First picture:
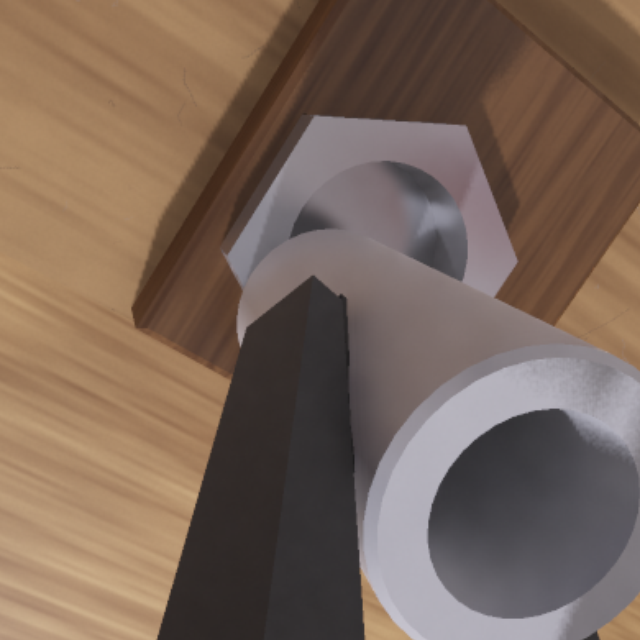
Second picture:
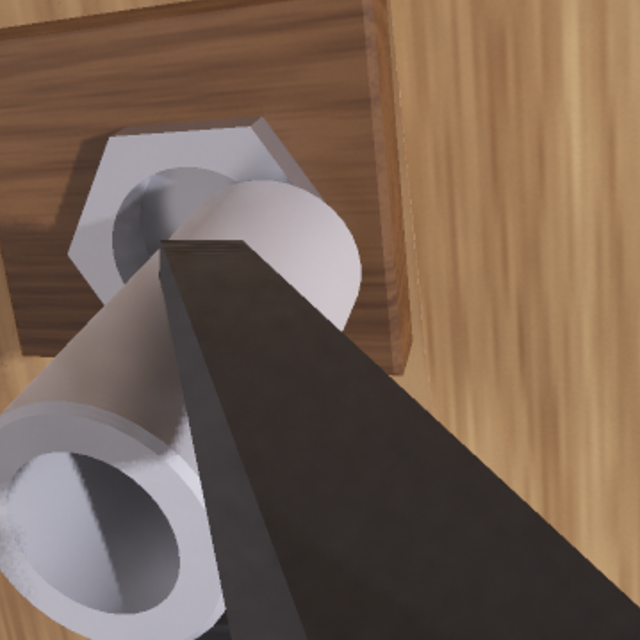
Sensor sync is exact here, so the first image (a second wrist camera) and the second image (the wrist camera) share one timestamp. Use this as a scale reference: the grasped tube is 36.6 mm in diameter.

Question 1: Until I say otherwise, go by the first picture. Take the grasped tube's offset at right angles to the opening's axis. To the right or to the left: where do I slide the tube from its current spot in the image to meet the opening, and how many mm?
To the right, 11 mm

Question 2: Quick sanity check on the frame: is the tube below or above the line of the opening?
Below
